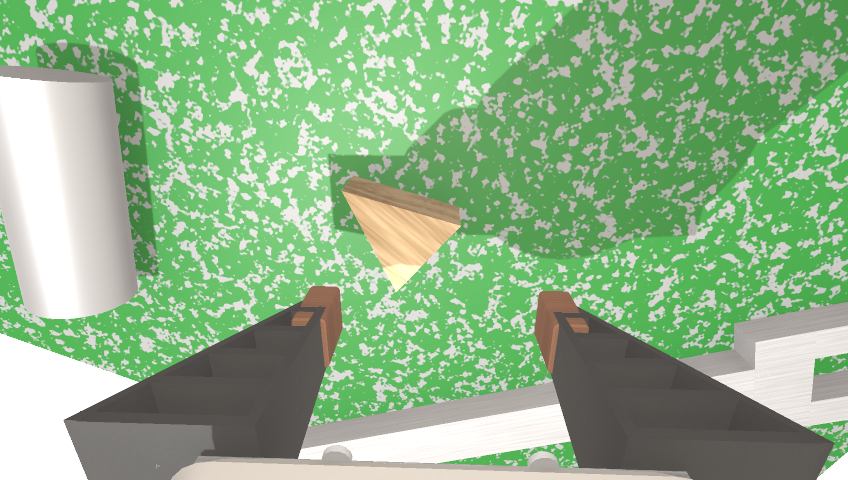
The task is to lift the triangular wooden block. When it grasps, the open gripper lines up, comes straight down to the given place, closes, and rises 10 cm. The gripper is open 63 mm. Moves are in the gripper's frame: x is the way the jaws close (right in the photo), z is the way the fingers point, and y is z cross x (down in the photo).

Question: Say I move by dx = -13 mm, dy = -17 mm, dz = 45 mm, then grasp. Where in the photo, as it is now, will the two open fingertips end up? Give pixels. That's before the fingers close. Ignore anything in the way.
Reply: (329, 212) and (484, 215)

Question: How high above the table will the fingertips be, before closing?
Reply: 10 mm

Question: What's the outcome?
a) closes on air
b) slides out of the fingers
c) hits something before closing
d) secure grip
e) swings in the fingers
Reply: d

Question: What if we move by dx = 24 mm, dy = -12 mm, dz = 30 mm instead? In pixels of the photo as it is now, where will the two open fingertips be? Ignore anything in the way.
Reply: (418, 241) and (585, 244)

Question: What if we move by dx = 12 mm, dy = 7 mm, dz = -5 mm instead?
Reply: (376, 335) and (574, 340)
